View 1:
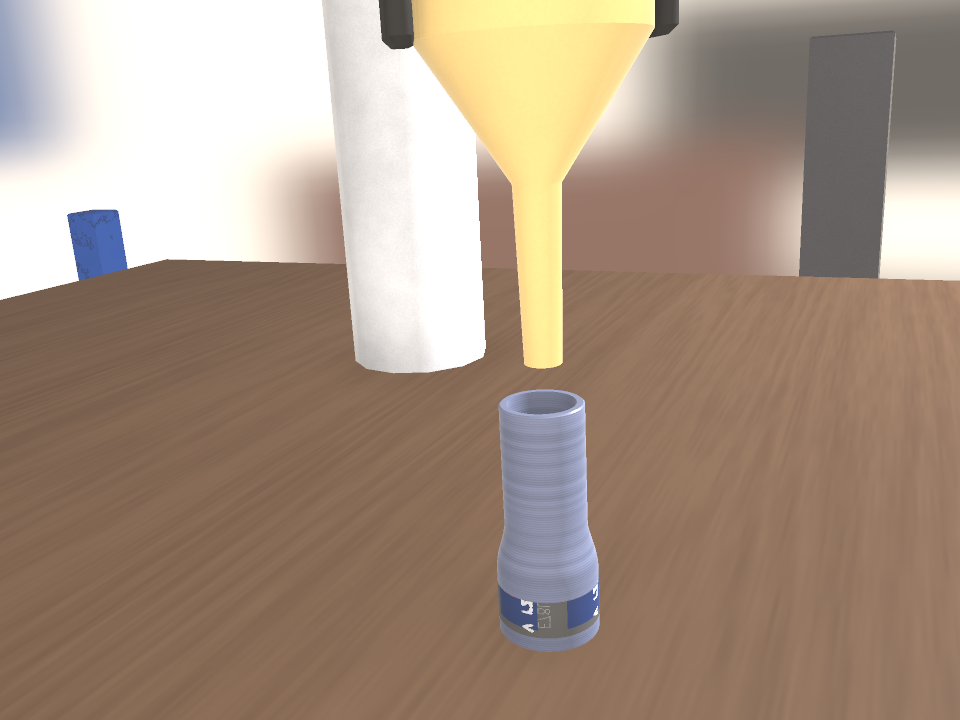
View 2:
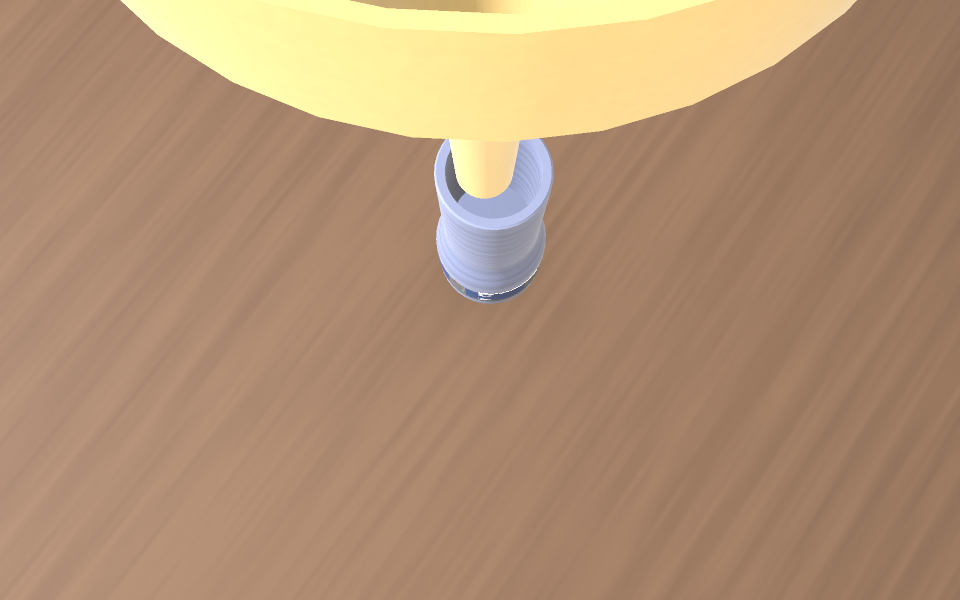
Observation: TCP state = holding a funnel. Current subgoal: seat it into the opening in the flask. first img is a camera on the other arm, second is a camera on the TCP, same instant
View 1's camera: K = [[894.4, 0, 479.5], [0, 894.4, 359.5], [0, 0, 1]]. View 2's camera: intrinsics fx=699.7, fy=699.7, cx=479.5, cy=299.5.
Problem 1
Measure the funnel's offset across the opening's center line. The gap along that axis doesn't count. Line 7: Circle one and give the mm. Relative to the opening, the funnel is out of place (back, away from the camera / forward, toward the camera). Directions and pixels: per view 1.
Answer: Back, away from the camera, 4 mm

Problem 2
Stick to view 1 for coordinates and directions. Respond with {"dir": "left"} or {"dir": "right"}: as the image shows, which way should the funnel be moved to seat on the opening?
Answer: {"dir": "left"}
